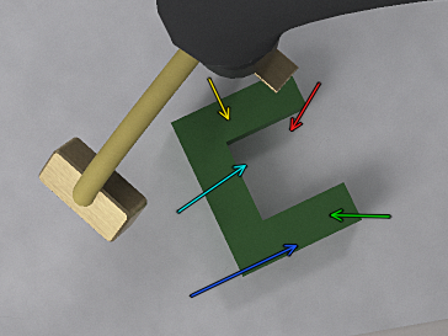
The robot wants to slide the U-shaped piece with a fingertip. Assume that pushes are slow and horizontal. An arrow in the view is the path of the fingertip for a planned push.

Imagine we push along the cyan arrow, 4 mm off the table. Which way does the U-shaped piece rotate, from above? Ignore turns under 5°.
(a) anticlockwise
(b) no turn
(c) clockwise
c
